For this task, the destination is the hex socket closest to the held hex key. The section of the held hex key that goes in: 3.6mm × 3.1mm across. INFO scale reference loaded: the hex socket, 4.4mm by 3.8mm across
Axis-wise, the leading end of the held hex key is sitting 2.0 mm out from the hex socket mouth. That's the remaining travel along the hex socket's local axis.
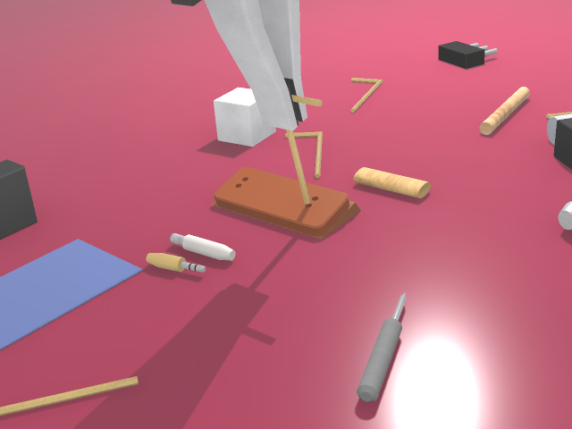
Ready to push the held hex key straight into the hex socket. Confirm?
Yes. It's lined up and straight, so slide it straight in.
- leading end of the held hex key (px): (307, 202)
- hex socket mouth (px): (308, 205)
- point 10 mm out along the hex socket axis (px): (305, 191)
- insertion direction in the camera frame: [0.21, 0.76, 0.61]
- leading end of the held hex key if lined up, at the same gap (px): (307, 202)
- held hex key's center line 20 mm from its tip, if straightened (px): (300, 174)
